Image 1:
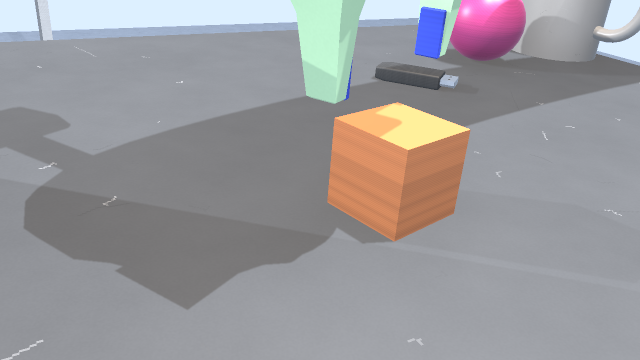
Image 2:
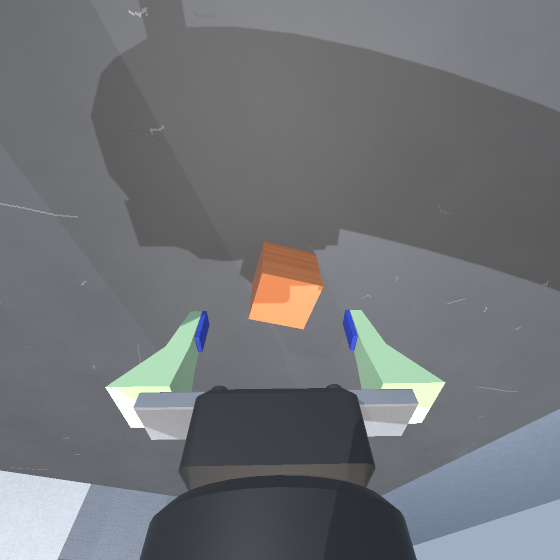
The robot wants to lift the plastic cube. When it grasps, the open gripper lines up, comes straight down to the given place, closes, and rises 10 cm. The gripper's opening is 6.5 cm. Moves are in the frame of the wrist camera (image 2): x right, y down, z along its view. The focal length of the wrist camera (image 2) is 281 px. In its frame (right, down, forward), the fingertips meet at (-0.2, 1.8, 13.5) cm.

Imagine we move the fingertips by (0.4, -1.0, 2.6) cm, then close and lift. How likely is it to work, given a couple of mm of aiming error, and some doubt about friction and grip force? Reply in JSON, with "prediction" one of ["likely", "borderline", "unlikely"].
{"prediction": "likely"}

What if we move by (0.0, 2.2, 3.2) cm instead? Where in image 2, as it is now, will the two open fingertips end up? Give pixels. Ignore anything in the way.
(222, 347) and (331, 346)

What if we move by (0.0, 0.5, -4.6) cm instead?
(171, 352) and (376, 349)
